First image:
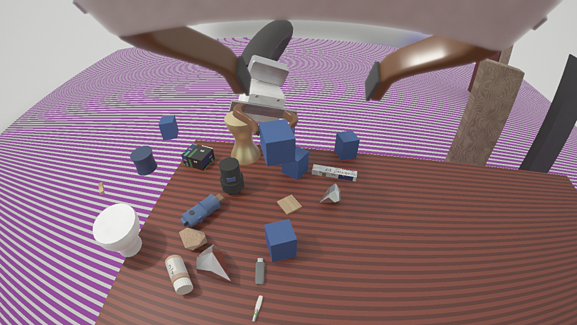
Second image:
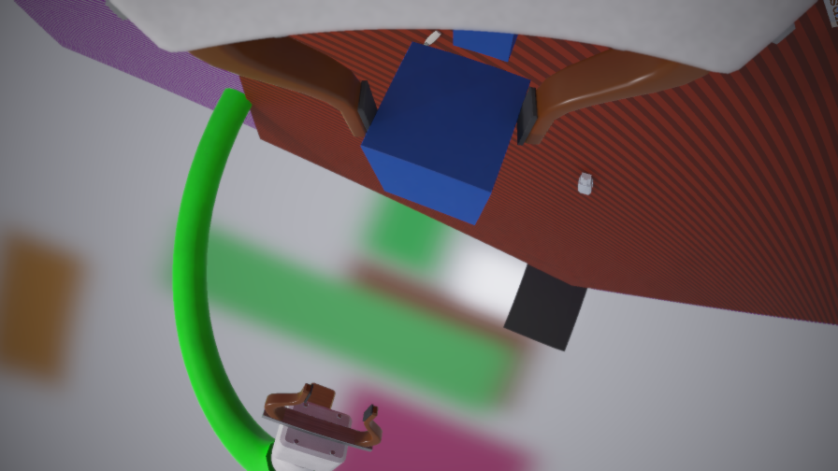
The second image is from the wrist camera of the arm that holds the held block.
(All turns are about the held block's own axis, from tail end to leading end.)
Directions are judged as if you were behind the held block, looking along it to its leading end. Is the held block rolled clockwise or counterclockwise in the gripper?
clockwise
